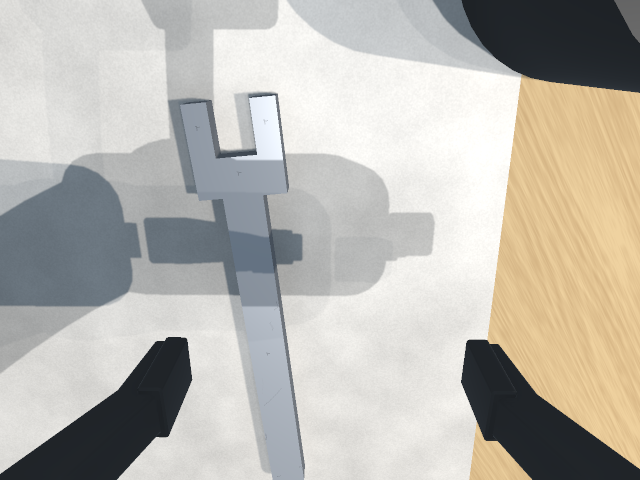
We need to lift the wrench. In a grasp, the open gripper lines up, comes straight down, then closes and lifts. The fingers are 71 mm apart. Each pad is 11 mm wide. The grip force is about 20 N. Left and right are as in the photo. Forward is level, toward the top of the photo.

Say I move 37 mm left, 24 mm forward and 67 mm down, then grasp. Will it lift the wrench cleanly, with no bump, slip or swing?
Yes

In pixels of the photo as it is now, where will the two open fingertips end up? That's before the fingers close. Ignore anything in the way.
[135, 196] and [324, 197]

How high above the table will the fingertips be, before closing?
5 mm

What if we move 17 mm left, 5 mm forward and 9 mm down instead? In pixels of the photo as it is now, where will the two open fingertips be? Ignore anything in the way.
[135, 322] and [394, 324]

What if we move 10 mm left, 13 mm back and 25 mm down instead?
[183, 346] and [404, 348]
